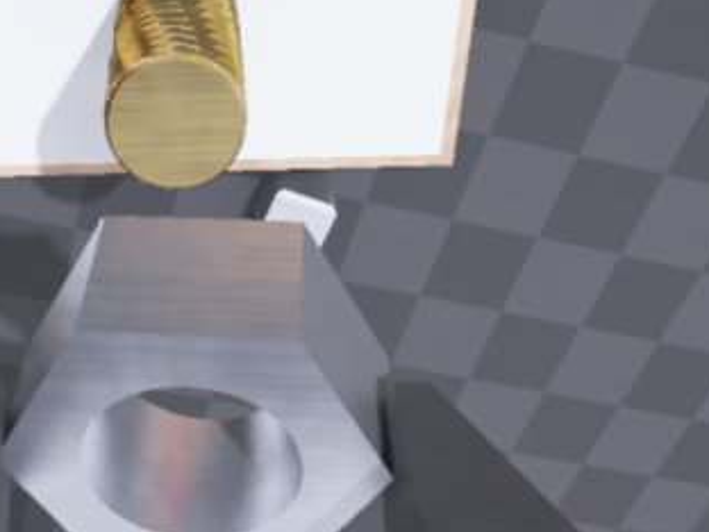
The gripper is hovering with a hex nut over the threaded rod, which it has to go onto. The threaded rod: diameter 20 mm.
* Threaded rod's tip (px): (175, 126)
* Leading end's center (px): (206, 348)
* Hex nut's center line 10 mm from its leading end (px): (197, 416)
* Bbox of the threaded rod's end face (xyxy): [108, 59, 242, 187]
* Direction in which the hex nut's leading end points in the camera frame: [0.10, -0.72, 0.69]
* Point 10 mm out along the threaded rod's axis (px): (175, 160)
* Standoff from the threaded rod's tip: 47.0 mm
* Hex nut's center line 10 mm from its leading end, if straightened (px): (207, 409)
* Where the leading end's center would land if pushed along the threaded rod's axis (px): (201, 145)
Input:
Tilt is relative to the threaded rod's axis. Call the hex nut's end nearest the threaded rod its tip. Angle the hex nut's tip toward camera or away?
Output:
away
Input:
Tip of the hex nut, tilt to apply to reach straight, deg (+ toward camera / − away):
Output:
-5.3°
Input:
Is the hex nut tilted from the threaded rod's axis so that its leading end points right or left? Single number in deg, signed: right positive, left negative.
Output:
5.6
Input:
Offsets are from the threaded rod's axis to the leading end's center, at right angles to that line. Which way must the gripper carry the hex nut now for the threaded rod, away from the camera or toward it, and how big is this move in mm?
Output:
Toward the camera, 2.7 mm.
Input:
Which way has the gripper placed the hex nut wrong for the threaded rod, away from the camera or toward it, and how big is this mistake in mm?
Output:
Away from the camera, 2.7 mm.
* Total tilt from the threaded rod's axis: 7.7 degrees
